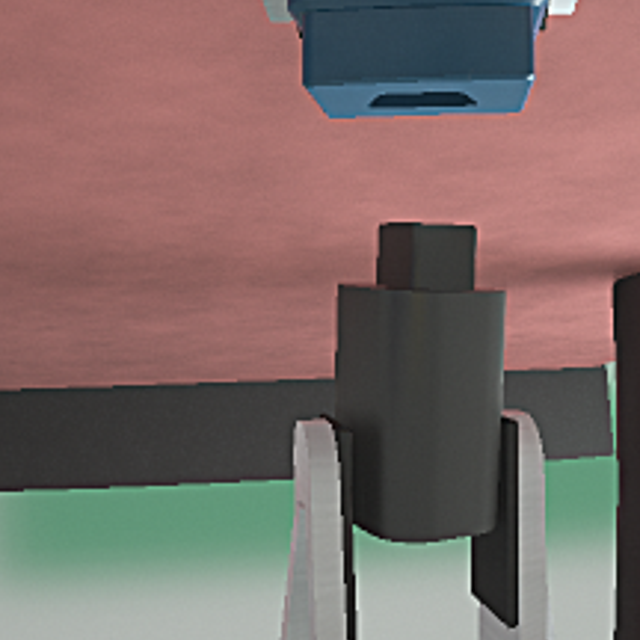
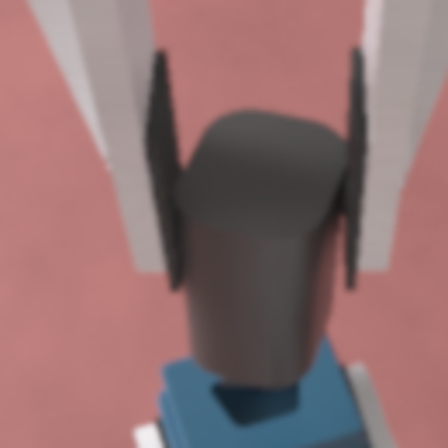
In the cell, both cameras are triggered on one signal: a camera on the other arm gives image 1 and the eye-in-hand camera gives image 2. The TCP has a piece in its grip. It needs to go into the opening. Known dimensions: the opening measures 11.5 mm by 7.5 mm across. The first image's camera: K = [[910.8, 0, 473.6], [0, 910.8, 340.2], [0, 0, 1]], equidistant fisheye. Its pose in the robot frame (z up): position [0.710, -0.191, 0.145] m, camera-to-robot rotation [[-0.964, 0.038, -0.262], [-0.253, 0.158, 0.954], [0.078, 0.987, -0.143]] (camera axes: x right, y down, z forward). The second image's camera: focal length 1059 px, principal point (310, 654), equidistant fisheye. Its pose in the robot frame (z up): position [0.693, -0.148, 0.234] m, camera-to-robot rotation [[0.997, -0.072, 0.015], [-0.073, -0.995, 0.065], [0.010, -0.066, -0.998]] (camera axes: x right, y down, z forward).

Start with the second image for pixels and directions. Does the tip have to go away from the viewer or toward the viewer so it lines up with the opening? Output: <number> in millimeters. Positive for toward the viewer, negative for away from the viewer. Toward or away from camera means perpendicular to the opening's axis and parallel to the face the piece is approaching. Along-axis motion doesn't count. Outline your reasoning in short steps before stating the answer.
The second image: tip at (261, 355), opening at (260, 395)
The first image: tip at (422, 224), opening at (421, 100)
Let g be the gap along the axis, d the offset away from the second image's camera, and s the offset to the right in the second image
s ≈ 0.6 mm
In the second image it looks 4.5 mm out along the axis: 0.5 g + 0.86 d = 4.5
In the first image it looks 12.1 mm out along the axis: 0.98 g + 0.19 d - 0.04 s = 12.1
Solving: g = 12.8 mm, d = -2.2 mm
Answer: -2.2
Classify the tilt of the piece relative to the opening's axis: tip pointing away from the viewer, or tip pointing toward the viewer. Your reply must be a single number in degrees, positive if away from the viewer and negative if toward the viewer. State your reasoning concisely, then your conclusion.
Tip at (261, 355)
20 mm back along its center line: (262, 237)
If it were straight, that would be at (251, 245)
The difference has a component of 7.2 px away from the viewer
At about 7.96 px/mm, that's 7.2 / 7.96 = 0.9 mm
Its back end leans asin(0.9 / 20) = 3° that way, so its tip points toward the viewer
Answer: -3
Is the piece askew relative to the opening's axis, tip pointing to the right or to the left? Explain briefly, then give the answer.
Tip at (261, 355)
20 mm back along its center line: (262, 237)
If it were straight, that would be at (251, 245)
The difference has a component of 11.8 px to the right
At about 10.45 px/mm, that's 11.8 / 10.45 = 1.1 mm
Its back end leans asin(1.1 / 20) = 3° that way, so its tip points to the left
Answer: left
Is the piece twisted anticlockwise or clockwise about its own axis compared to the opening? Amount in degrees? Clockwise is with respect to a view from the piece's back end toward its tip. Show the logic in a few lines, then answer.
Across its tip, its midline runs from (235, 348) to (288, 361)
Matched to the opening, that would run from (253, 334) to (269, 376)
So it's rolled about 56° anticlockwise
Answer: 56° anticlockwise
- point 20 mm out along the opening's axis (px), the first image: (426, 296)
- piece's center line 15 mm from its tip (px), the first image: (417, 376)
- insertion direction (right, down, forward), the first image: [-0.03, -1.00, -0.07]
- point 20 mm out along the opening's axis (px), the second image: (250, 303)
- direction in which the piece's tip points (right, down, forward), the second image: [-0.04, 0.33, 0.94]
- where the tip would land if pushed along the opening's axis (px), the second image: (266, 410)
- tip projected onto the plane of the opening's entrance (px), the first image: (419, 95)
